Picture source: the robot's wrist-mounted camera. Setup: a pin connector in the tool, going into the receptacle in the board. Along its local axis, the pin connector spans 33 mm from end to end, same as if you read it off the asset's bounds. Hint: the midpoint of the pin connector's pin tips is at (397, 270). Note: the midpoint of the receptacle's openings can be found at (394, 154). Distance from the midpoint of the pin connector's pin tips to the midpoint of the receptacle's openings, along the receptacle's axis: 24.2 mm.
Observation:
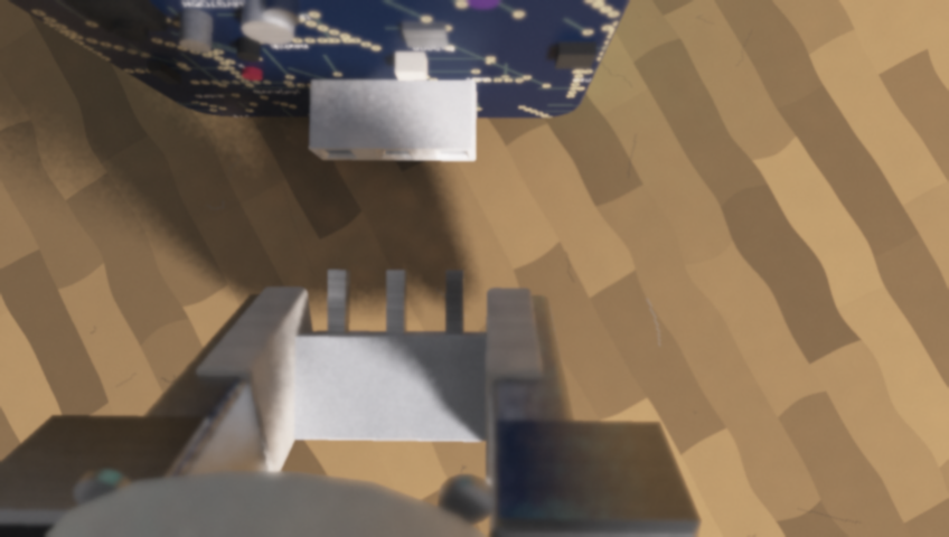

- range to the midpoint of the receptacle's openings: 11.7 cm
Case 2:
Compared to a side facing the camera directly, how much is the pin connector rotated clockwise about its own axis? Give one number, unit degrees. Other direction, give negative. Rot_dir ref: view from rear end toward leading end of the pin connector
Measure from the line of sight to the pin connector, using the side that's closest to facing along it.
-10
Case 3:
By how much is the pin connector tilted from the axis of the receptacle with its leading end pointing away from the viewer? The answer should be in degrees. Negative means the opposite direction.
0
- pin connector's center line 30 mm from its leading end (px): (395, 417)
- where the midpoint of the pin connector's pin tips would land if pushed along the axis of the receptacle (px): (399, 154)
